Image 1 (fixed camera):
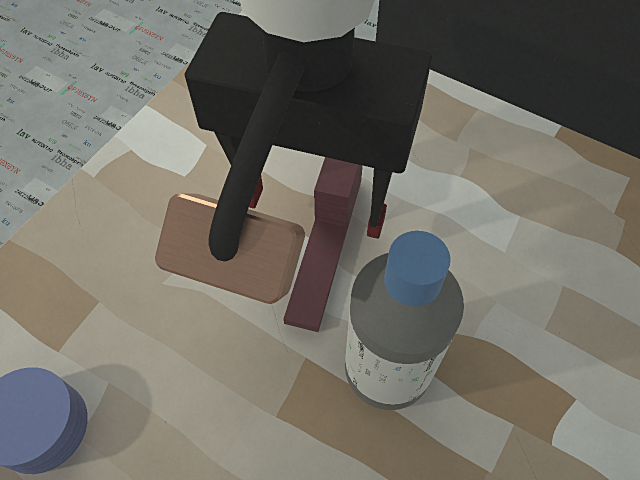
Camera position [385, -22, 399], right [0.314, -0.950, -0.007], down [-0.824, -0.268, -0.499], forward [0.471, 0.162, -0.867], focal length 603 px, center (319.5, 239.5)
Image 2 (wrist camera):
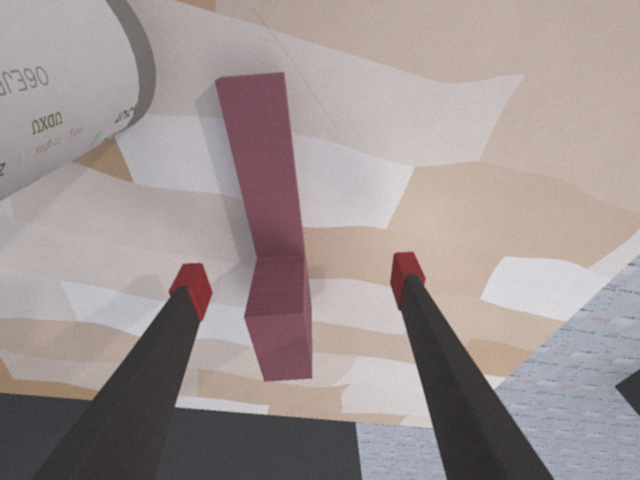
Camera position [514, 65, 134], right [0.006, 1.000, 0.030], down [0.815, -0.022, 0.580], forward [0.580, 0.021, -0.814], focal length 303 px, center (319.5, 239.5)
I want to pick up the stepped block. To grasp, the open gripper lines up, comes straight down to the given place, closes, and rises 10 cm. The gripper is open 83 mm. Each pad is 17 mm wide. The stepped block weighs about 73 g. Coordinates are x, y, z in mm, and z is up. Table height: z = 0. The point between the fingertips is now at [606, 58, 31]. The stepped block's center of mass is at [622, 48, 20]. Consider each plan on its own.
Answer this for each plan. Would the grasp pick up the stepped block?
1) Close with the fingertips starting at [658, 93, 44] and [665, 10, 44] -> Yes.
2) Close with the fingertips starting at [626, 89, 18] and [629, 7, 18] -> Yes.
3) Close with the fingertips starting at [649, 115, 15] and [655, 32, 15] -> Yes.
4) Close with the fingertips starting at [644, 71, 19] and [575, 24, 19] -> No.
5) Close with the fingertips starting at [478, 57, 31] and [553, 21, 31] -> No.
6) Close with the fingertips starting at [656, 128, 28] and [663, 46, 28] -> No.
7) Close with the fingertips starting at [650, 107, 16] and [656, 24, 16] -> Yes.
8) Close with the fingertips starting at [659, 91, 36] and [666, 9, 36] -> Yes.
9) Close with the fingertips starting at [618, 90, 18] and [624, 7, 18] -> Yes.
